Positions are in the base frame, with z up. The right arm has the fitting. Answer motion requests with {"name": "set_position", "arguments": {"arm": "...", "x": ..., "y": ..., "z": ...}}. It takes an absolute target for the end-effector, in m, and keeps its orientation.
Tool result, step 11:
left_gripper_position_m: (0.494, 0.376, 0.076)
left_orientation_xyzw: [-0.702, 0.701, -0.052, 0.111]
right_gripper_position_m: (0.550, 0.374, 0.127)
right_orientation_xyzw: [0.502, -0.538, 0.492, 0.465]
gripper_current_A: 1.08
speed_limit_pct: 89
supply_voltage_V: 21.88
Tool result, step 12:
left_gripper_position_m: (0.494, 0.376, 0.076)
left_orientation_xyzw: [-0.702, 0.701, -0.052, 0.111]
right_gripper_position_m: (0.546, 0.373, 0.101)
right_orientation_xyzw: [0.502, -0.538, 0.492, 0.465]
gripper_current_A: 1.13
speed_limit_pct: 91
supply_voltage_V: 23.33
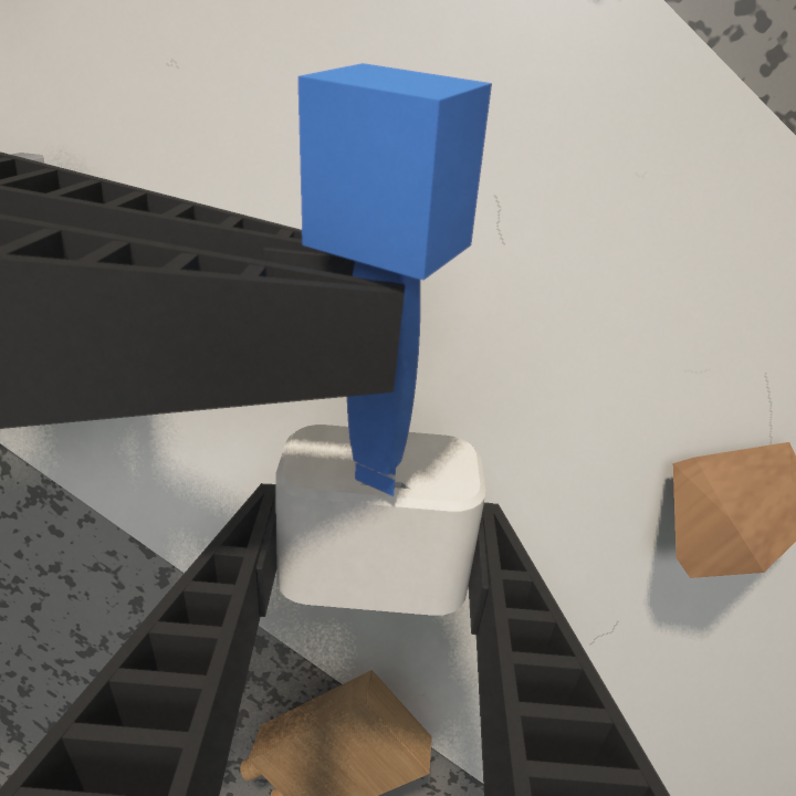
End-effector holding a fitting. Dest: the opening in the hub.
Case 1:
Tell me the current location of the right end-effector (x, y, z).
(0.546, 0.373, 0.101)
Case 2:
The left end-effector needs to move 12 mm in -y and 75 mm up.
{"name": "set_position", "arguments": {"arm": "left", "x": 0.494, "y": 0.364, "z": 0.151}}
